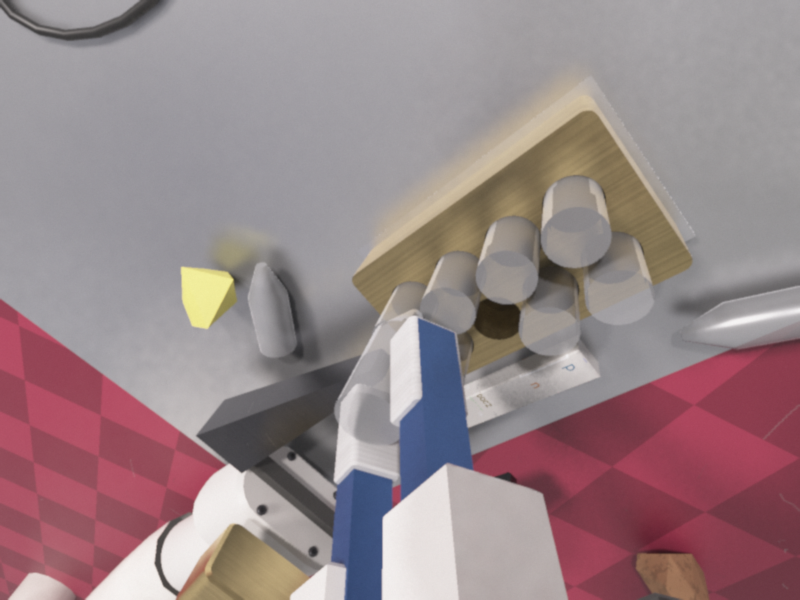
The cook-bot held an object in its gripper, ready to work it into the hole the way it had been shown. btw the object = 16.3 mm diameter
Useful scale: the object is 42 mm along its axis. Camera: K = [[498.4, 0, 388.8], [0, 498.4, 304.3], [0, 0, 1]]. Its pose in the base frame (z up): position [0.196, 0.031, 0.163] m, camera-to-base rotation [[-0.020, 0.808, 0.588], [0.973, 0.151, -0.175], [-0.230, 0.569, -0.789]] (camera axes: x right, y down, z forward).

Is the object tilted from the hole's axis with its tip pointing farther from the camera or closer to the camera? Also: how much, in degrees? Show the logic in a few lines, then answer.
If it were straight, the object would be seen about 36° from end-on
It's seen about 37° from end-on
Its tail end leans 37 - 36 = 1° farther from the camera, so its tip points closer to the camera
Answer: Closer, 1°
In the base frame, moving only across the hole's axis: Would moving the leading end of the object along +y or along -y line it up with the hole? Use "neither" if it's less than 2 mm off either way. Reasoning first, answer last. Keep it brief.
Move right ≈ 24.4 mm, along [0.13, 0.99, 0.05]
Move farther from the camera ≈ 10.7 mm, along [0.99, -0.13, 0.04]
y: 24.4 × 0.99 + 10.7 × -0.13 = 22.8 mm
Answer: +y
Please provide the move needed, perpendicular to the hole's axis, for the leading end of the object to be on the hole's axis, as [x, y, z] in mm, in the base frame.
[13.7, 22.8, 1.8]
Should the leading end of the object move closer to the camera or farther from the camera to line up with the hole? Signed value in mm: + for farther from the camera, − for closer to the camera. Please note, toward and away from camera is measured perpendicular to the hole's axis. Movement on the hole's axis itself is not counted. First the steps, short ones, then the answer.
Tip at (415, 315), hole at (496, 319)
Gap along the axis ≈ 26.5 mm
Pushed straight in, it lands at (434, 272)
Its miss has a component of 27.2 px closer to the camera
Scale that way ≈ 2.55 px/mm
Offset = 27.2 / 2.55 = 10.7 mm
Answer: 10.7
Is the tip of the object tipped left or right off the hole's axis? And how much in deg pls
Right, 1°
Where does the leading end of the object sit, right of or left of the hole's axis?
Left
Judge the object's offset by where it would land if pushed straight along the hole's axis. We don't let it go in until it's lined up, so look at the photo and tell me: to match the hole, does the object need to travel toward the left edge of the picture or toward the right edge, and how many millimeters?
Toward the right edge, 24.4 mm
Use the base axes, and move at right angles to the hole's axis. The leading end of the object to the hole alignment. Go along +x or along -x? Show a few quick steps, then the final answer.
Move right ≈ 24.4 mm, along [0.13, 0.99, 0.05]
Move farther from the camera ≈ 10.7 mm, along [0.99, -0.13, 0.04]
x: 24.4 × 0.13 + 10.7 × 0.99 = 13.8 mm
Answer: +x
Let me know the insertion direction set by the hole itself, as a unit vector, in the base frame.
[0.05, 0.05, -1.00]
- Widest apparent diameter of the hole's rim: 52 px
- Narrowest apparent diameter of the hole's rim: 42 px
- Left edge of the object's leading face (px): (408, 313)
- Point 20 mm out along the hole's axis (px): (490, 354)
